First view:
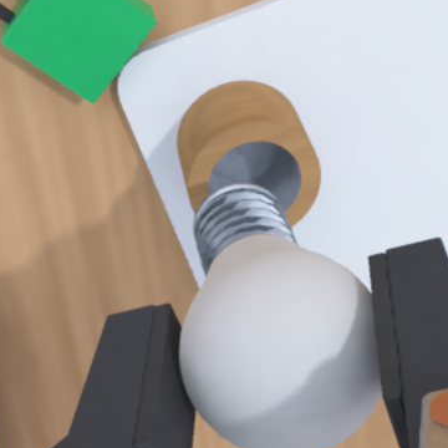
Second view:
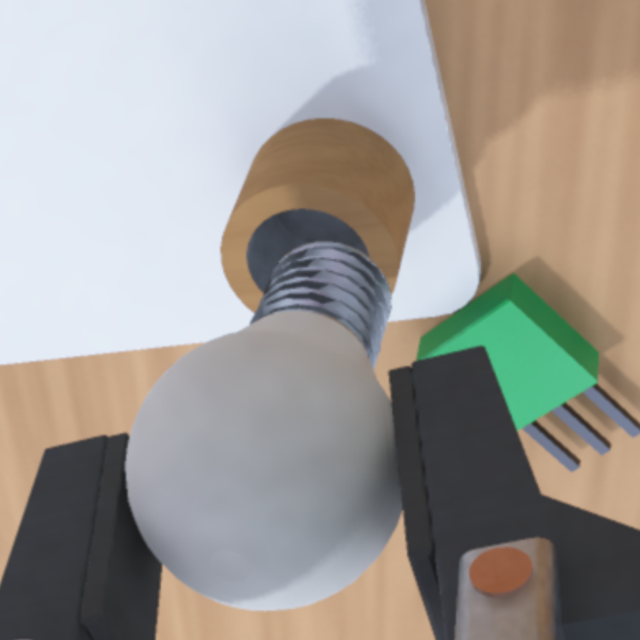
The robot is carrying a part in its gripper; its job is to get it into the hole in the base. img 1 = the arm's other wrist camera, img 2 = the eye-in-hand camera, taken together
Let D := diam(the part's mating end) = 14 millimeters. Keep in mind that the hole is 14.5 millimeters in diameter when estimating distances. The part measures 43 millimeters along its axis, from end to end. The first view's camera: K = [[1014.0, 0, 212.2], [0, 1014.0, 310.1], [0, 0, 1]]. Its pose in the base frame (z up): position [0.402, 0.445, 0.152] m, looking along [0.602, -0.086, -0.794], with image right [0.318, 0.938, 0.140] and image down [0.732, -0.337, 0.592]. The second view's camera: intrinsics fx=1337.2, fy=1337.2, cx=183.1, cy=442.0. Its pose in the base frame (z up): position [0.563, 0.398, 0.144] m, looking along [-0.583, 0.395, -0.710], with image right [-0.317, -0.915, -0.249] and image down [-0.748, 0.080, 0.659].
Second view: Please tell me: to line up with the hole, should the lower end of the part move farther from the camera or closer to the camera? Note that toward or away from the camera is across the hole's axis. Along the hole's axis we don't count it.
Farther

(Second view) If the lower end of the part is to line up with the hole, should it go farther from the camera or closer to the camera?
Farther

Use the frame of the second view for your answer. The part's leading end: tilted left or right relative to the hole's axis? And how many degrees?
Right, 2 deg

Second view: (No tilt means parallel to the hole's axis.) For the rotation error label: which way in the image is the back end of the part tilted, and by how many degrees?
Left, 2°

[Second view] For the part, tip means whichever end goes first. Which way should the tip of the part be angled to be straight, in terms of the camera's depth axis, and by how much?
Toward the camera, 2°

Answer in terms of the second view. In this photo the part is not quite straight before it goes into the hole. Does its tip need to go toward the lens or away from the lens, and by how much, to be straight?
Toward the lens, 2°
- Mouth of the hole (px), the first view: [254, 184]
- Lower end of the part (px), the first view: [237, 221]
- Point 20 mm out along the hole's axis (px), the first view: [280, 255]
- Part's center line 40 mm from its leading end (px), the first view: [302, 406]
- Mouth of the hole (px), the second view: [307, 263]
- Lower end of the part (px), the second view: [331, 293]
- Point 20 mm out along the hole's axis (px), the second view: [272, 370]
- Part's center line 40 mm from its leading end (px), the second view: [239, 541]
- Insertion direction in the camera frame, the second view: [0.25, -0.66, 0.71]
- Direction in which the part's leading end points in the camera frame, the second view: [0.28, -0.63, 0.73]
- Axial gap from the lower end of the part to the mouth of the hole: 7 mm
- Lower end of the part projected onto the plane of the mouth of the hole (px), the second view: [342, 255]
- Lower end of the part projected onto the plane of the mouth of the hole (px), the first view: [229, 195]

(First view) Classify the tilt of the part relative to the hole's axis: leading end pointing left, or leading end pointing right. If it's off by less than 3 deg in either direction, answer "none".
none
